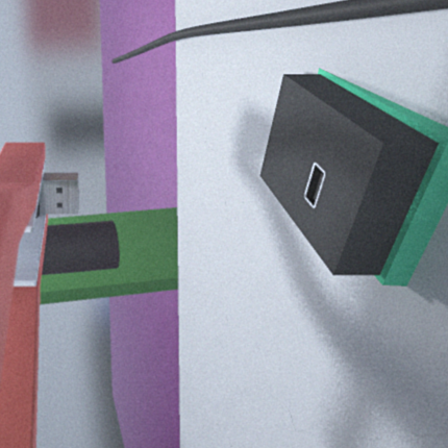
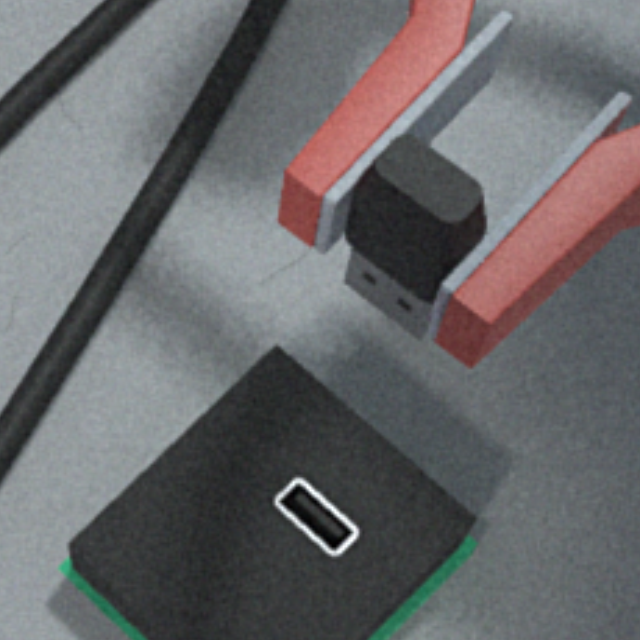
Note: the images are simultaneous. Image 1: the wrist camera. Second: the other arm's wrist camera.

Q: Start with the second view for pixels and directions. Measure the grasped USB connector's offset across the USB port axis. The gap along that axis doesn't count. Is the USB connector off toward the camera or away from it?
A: away

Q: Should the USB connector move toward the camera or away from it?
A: toward

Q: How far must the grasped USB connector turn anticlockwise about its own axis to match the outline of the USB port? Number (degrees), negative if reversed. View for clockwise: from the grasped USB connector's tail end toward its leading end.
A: -3

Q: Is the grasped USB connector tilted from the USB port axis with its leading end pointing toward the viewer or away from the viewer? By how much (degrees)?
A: 0 degrees

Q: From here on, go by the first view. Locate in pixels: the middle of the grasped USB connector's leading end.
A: (78, 193)

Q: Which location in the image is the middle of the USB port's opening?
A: (314, 185)

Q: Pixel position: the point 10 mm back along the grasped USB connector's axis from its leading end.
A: (45, 193)

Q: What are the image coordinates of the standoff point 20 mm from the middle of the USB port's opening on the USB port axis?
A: (250, 185)

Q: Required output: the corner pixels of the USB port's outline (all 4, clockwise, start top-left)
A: (315, 163), (324, 173), (314, 207), (305, 196)

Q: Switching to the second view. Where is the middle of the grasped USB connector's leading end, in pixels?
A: (392, 299)

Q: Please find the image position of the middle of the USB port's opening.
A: (316, 516)

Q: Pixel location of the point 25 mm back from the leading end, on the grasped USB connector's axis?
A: (423, 197)

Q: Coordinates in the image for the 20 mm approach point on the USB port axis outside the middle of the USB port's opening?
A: (328, 474)

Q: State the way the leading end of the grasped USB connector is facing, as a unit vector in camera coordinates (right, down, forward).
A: [0.07, 0.33, 0.94]

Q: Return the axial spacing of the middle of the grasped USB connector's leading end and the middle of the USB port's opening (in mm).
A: 73.4 mm

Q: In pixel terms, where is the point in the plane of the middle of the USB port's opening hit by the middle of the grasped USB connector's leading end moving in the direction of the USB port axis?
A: (333, 499)

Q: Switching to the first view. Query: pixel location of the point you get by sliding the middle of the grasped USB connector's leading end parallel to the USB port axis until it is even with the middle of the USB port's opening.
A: (322, 193)
